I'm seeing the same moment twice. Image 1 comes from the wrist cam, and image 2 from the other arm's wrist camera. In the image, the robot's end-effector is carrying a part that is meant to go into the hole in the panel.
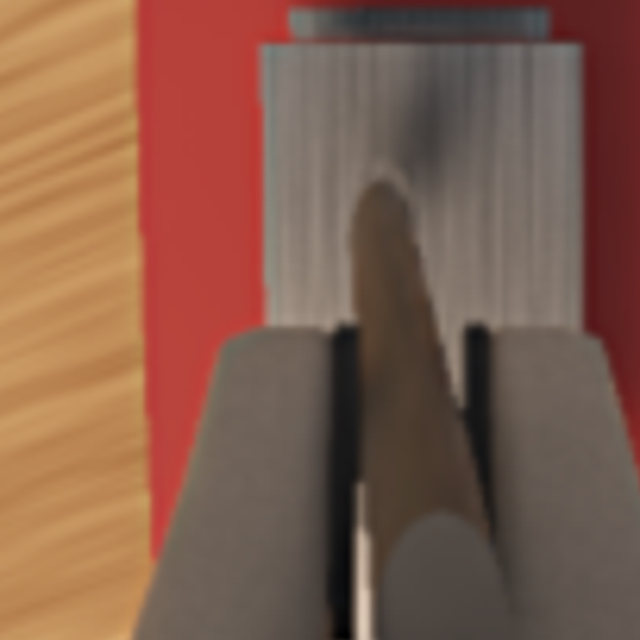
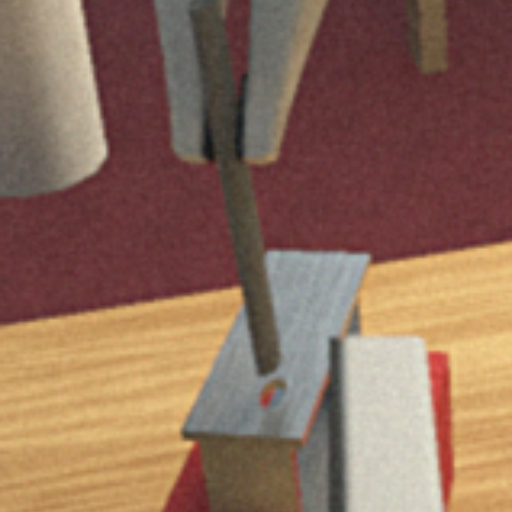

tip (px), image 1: x=382, y=244
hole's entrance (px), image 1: x=383, y=224
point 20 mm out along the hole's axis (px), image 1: x=379, y=268
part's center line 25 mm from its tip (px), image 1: x=390, y=304
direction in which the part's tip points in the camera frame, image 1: [-0.07, -0.05, 1.00]
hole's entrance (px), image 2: x=273, y=392
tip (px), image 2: x=269, y=362
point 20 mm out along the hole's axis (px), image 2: x=264, y=326
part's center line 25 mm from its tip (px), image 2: x=253, y=276
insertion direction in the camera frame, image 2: [0.09, 0.84, 0.54]
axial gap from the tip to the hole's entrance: 9.2 mm
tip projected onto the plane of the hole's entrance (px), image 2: x=273, y=392
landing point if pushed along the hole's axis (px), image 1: x=383, y=225
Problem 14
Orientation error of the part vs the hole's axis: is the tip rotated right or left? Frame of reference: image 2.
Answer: right
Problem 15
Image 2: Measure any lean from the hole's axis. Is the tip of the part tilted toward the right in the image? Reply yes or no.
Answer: yes
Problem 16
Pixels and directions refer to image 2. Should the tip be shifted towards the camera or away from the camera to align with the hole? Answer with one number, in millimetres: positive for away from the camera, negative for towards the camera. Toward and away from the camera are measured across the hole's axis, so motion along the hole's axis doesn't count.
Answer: -0.1
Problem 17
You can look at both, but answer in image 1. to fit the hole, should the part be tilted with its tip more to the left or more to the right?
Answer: right
